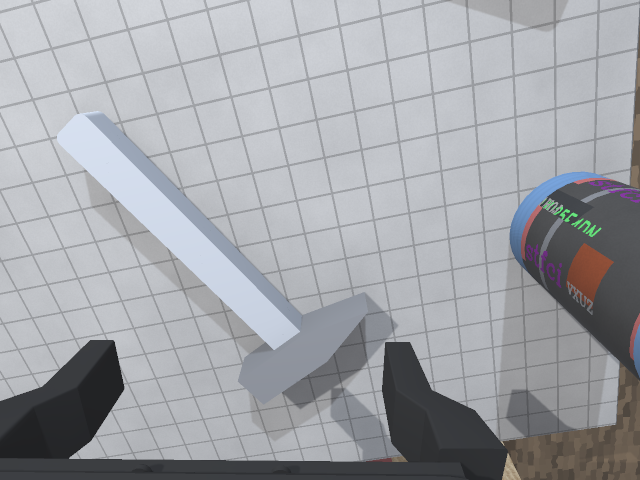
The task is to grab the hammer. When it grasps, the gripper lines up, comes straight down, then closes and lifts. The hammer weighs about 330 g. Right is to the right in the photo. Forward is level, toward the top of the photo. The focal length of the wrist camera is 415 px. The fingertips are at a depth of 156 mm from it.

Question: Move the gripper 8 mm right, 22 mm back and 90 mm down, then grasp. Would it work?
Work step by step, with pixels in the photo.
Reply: Open fingertips: (208, 298) and (374, 299)
Their height above the table: 8 mm
Way in: clear.
The fingers overlap it by 15 mm from their tips.
Width at the pads: 87 mm
Once gripped, the pads press on it about 15° from head-on.
Weight: about 330 g
Center of mass: (286, 339), 24 mm horizontally from the middle of where it's gripped
The pads can hold that.
Answer: Yes.

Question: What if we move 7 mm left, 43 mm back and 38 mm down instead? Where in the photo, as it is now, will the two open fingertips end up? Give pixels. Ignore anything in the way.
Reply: (154, 388) and (353, 389)

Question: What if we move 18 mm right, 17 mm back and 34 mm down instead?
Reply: (198, 348) and (411, 349)

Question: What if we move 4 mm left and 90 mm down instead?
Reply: (184, 265) and (356, 265)

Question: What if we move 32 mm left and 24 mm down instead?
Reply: (71, 328) and (300, 330)
